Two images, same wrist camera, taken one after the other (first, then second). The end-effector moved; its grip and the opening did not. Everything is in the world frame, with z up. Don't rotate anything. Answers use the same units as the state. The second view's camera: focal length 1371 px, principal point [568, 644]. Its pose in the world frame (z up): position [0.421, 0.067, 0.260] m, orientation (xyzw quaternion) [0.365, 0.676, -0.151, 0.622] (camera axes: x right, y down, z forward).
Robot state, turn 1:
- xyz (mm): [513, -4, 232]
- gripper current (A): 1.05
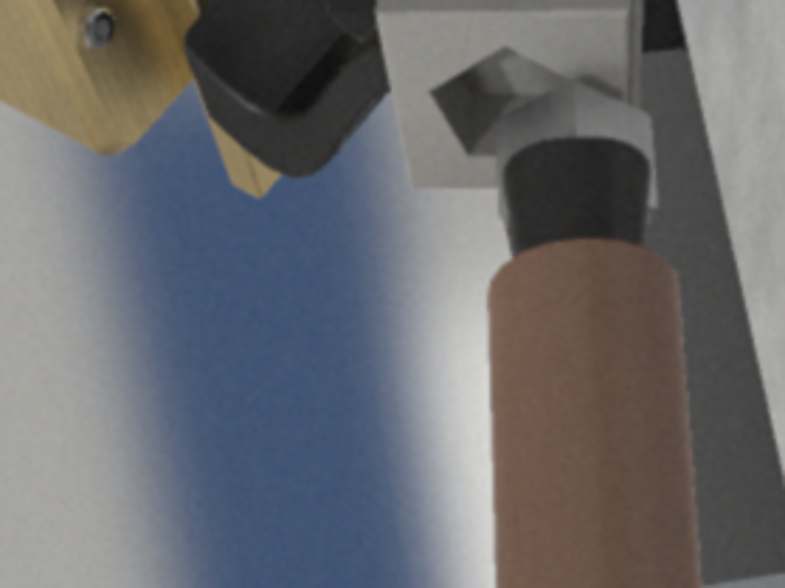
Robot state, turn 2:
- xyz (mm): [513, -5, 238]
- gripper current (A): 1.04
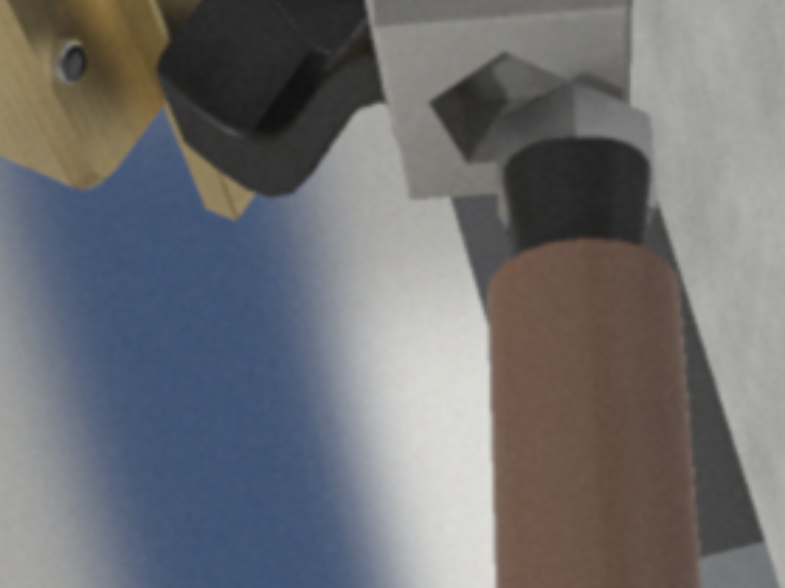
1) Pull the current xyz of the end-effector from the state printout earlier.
[513, -5, 238]
